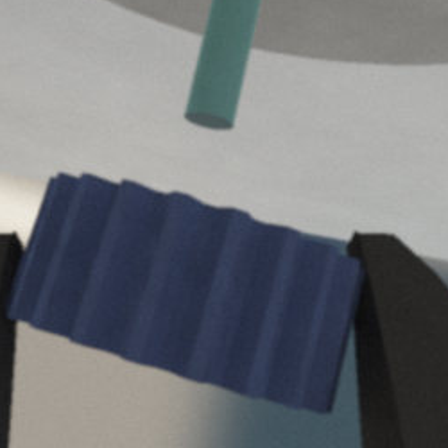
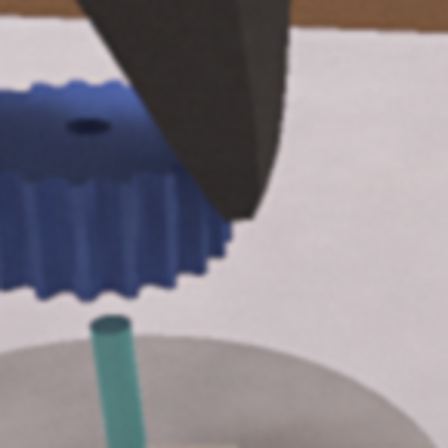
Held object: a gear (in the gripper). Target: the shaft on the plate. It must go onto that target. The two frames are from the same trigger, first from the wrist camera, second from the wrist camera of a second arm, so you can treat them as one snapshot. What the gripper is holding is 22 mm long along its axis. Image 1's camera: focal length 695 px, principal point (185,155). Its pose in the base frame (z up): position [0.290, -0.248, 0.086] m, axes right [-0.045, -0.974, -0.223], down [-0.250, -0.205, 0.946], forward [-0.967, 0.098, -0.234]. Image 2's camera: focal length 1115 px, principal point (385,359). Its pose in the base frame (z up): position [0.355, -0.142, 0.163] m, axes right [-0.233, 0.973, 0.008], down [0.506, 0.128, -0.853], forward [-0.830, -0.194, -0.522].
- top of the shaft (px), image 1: (208,121)
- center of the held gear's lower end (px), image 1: (204,227)
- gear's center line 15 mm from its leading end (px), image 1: (178,316)
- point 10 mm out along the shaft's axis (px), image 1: (195,178)
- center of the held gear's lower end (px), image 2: (95,235)
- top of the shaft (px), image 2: (110,324)
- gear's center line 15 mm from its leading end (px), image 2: (90,163)
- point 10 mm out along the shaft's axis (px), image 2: (104,279)
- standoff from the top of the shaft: 17.0 mm
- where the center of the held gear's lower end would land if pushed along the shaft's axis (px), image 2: (106,312)
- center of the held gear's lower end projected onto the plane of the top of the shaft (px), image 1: (225,132)
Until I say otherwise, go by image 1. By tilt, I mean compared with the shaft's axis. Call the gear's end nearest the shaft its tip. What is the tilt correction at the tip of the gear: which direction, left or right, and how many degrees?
Left, 4°
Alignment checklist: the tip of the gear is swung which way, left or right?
right
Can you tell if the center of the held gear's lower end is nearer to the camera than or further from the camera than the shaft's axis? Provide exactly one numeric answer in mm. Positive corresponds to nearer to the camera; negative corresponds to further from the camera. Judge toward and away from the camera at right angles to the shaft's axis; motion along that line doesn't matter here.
-4.1
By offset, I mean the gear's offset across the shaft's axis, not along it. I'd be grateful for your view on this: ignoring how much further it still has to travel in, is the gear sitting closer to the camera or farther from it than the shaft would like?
farther
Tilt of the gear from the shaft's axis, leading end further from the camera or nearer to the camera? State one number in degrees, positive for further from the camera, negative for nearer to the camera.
0
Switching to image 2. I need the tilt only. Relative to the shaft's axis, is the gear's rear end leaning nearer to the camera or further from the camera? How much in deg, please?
nearer, 2°
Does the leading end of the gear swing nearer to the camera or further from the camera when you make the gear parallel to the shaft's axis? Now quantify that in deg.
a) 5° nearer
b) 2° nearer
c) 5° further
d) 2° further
b
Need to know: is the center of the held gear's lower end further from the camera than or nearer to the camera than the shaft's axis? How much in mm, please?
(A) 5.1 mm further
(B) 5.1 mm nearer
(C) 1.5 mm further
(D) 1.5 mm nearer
A
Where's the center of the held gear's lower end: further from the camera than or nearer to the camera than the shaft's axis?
further
